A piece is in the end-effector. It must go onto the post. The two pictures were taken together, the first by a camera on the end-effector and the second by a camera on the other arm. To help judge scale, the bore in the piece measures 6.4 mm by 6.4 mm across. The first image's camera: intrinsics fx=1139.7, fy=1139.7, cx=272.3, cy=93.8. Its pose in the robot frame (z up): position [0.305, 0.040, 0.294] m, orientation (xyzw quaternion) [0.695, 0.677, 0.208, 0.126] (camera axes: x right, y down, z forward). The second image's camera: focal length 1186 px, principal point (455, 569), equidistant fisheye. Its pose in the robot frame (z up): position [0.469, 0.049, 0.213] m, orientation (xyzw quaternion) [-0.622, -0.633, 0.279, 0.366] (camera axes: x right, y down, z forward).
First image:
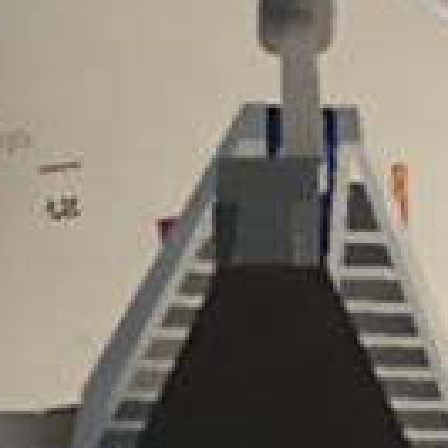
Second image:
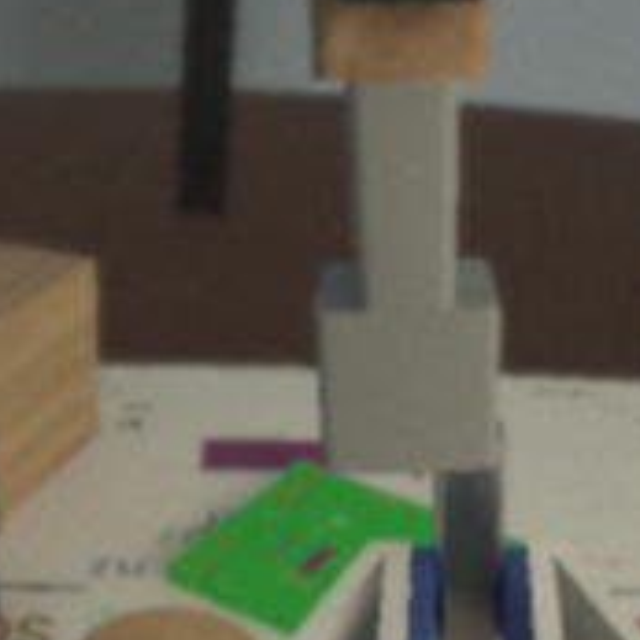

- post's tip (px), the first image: (303, 179)
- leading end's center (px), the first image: (267, 201)
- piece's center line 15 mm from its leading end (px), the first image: (266, 258)
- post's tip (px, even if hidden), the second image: (468, 425)
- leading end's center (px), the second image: (409, 438)
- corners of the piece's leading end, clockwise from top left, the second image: (330, 408), (486, 404), (498, 471), (322, 476)
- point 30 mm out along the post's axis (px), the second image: (468, 58)
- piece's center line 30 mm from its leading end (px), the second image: (400, 55)
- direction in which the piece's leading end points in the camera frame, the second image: [0.01, 0.86, 0.51]
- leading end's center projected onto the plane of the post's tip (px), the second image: (409, 444)
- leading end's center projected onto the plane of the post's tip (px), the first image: (267, 198)

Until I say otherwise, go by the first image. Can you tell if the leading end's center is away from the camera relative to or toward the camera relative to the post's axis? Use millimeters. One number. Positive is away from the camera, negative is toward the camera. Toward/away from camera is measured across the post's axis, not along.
2.9

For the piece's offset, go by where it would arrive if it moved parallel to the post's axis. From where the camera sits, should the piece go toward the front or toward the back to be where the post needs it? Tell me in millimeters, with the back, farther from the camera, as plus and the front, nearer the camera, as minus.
-2.9 mm

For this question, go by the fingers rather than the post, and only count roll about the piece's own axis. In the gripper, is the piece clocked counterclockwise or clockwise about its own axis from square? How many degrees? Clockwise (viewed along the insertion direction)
0 deg

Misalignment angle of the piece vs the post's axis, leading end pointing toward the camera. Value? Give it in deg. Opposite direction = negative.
-4
